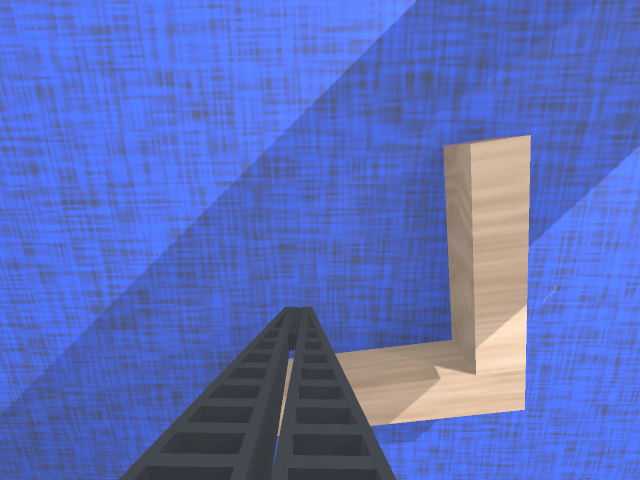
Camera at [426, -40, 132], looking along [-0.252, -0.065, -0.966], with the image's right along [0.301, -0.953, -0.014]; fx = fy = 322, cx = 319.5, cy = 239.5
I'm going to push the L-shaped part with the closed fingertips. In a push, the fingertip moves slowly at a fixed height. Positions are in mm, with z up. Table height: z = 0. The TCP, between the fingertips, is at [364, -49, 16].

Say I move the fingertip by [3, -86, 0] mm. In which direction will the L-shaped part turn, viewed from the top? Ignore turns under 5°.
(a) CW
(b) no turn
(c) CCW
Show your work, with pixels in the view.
The push goes from [298, 314] to [501, 367].
In the view, it goes mostly right.
The center of mass is at [411, 335]. Projected to the push's height, it's at [414, 341].
The push's line passes through the center of mass.
Pushing right, through the center of mass, slides it with almost no turn.
Answer: b

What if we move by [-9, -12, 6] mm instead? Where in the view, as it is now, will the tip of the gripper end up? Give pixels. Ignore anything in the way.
[320, 350]

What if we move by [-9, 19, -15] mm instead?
[254, 302]

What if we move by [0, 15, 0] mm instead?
[262, 304]

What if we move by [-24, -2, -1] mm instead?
[286, 364]
